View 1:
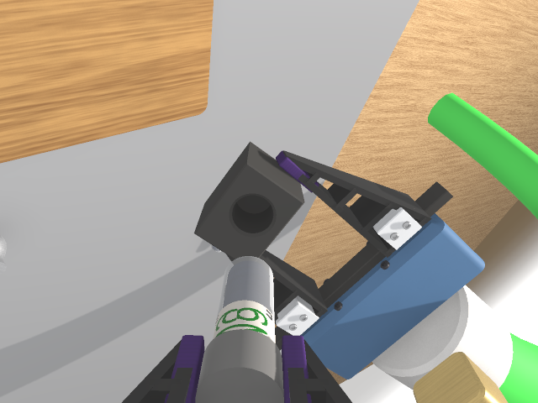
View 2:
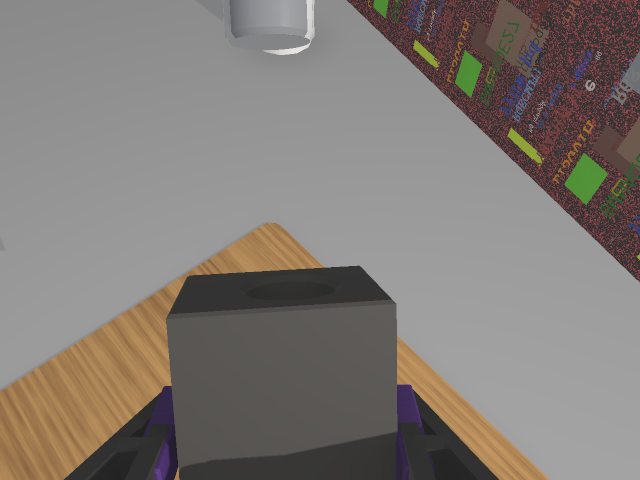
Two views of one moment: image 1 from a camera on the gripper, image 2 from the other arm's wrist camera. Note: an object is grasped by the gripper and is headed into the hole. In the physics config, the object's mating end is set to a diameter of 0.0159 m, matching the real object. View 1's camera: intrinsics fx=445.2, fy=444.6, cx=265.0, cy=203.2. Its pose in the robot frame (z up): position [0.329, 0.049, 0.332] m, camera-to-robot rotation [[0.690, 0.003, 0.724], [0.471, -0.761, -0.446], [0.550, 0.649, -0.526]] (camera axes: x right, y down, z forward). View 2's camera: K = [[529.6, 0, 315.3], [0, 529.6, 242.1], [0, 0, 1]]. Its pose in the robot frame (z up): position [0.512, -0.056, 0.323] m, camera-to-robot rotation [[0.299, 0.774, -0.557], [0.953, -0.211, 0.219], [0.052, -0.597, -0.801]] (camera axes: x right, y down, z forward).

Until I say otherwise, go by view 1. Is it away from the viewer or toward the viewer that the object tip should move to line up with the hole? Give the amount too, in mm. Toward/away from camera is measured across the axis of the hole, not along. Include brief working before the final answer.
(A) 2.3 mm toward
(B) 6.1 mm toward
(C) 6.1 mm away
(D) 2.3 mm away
View 1: leading end at (248, 276), hole at (252, 215)
View 2: leading end at (270, 42), hole at (290, 286)
Let g be the gap along the axis, d the offset away from view 1's camera, and s the offset to the right in view 1
s ≈ 0.2 mm
In view 1 it looks 19.7 mm out along the axis: 0.39 g + 0.92 d = 19.7
In view 2 it looks 43.3 mm out along the axis: 0.97 g - 0.15 d - 0.21 s = 43.3
Solving: g = 45.0 mm, d = 2.3 mm
Answer: A

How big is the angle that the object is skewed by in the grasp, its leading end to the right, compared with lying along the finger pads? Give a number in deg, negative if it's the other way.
0
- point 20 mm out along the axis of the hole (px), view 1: (251, 236)
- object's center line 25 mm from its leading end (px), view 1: (245, 323)
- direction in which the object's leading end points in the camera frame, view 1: [0.00, -0.36, 0.93]
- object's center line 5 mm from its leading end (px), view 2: (268, 12)
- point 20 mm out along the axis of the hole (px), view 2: (286, 183)
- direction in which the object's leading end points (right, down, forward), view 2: [0.03, 0.98, 0.17]
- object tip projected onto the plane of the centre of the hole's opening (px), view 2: (281, 288)
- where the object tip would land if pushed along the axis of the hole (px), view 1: (252, 220)
